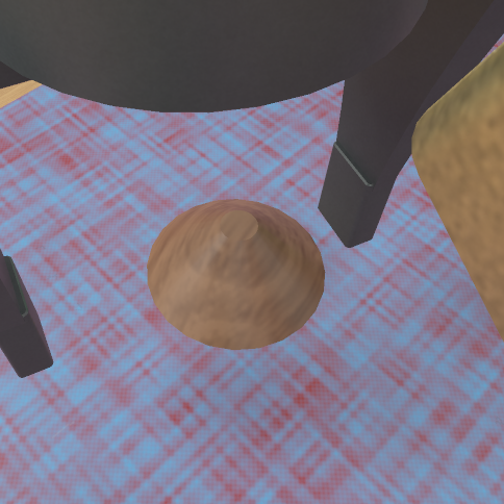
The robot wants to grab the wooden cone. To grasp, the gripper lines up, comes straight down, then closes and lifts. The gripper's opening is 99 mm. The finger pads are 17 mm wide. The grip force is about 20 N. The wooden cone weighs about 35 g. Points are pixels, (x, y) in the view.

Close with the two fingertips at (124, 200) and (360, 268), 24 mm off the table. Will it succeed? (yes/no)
no
